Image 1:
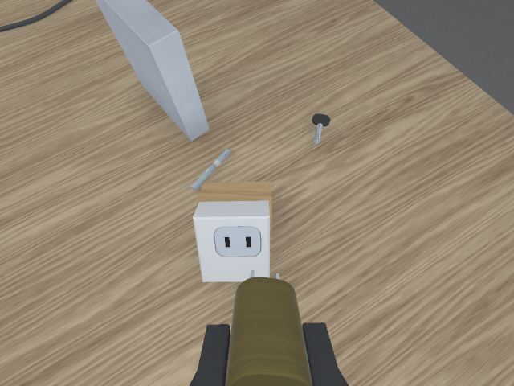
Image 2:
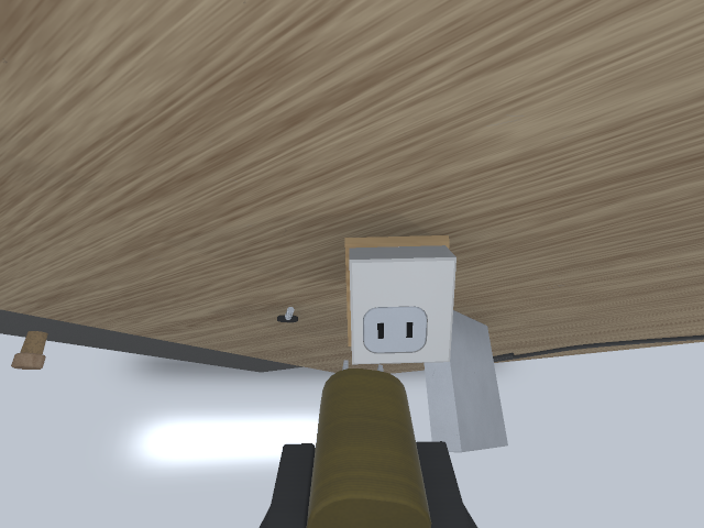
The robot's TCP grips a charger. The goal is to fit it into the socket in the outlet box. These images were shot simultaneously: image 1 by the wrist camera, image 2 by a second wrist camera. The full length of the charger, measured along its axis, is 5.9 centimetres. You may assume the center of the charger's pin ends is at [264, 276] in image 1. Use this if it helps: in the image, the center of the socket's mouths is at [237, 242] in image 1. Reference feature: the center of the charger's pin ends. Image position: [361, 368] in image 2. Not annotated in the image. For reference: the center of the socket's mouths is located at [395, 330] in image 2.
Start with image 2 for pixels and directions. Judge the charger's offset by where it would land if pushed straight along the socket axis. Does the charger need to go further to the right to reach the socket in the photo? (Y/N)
Y
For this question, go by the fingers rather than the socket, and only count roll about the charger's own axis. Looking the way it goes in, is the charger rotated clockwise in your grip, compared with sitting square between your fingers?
Yes
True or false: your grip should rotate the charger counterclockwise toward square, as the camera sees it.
True
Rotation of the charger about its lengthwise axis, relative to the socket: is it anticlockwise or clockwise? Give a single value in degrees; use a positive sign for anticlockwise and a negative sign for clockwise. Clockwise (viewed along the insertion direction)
-10
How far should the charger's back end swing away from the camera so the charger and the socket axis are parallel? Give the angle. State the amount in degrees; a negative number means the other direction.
-4
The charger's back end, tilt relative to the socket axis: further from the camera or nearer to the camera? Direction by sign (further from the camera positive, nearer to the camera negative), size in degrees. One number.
4
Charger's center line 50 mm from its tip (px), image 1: [267, 373]
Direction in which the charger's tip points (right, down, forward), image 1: [0.00, -0.37, 0.93]
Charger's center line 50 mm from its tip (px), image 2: [366, 499]
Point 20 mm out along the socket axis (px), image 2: [401, 354]
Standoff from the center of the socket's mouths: 29 mm
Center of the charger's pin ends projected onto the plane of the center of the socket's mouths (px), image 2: [359, 331]
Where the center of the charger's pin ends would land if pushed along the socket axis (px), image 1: [263, 241]
